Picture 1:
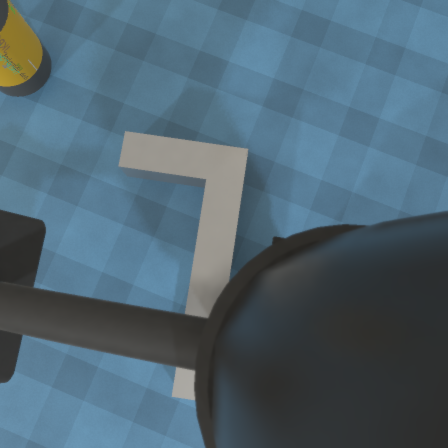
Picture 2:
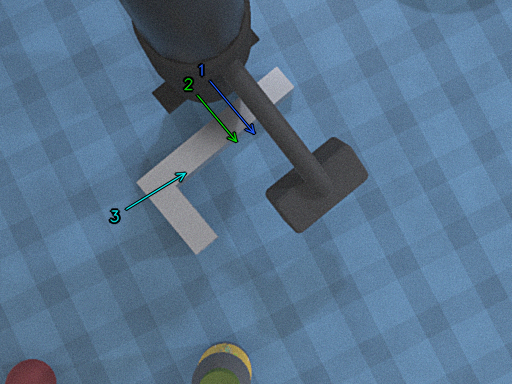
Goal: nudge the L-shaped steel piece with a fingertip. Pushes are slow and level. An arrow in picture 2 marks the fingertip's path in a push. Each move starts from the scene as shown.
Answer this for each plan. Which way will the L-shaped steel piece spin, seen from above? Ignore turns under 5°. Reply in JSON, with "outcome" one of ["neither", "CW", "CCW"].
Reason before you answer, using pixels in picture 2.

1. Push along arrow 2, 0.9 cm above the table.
Center of mass: [208, 158]
Path: [197, 95] to [236, 141]
Looking along the push, its line passes 2.6 cm left of the center of mass.
Pushing on the left turns it clockwise.
Answer: {"outcome": "CW"}

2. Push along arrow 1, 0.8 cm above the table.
Center of mass: [208, 158]
Path: [210, 81] to [253, 133]
Looking along the push, its line passes 4.1 cm left of the center of mass.
Pushing on the left turns it clockwise.
Answer: {"outcome": "CW"}
